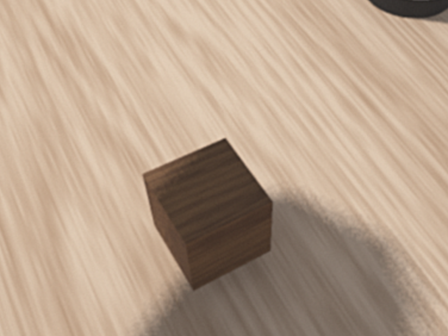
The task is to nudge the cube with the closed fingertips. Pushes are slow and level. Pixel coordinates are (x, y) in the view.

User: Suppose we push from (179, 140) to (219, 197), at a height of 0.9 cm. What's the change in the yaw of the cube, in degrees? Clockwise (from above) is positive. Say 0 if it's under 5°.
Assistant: 22
